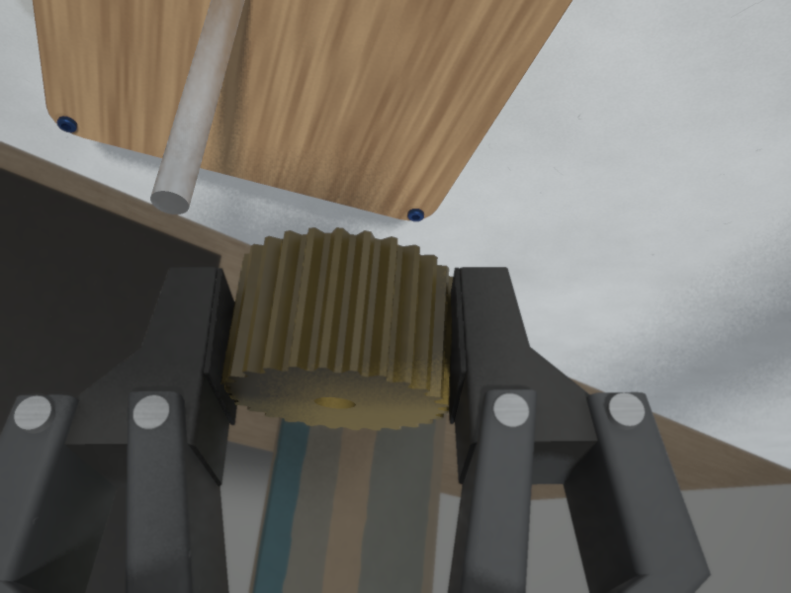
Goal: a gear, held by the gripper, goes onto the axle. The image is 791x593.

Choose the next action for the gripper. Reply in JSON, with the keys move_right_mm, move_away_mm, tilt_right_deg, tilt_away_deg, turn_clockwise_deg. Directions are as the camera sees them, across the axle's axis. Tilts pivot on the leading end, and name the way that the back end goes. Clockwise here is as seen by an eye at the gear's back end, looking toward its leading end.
{"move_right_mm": -30.8, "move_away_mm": 0.3, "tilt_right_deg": -1, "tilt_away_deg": -7, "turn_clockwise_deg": 0}

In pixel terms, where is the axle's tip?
(169, 203)

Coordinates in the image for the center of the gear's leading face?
(348, 279)

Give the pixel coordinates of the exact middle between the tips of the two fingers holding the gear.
(342, 301)

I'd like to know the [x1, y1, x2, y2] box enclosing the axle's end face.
[150, 190, 189, 214]

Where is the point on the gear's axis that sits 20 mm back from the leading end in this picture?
(335, 396)

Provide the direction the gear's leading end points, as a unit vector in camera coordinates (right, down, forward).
[0.07, -0.91, 0.40]

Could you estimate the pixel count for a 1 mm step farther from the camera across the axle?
3.6

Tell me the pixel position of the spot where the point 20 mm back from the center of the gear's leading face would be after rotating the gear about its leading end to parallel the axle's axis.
(335, 391)

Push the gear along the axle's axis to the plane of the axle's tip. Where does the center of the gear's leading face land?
(353, 241)
